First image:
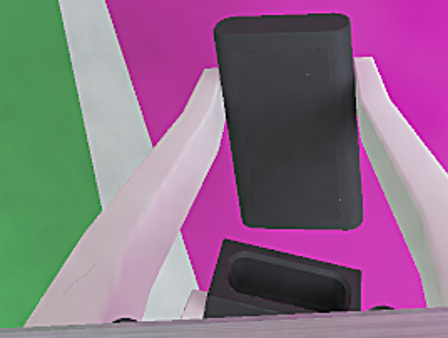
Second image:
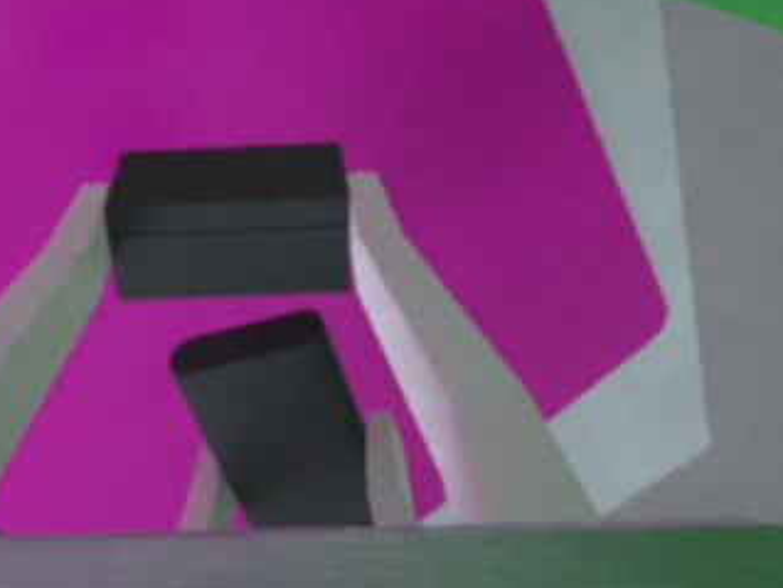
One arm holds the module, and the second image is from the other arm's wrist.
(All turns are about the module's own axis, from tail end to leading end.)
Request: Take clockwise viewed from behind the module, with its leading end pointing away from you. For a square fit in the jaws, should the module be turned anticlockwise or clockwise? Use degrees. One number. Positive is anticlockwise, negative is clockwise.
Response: 6
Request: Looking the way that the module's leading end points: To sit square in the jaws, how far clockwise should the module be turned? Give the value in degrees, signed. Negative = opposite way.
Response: -6
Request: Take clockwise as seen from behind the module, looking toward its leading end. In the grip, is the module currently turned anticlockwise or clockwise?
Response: Clockwise
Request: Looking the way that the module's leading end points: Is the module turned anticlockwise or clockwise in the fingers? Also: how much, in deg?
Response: Clockwise, 6 degrees
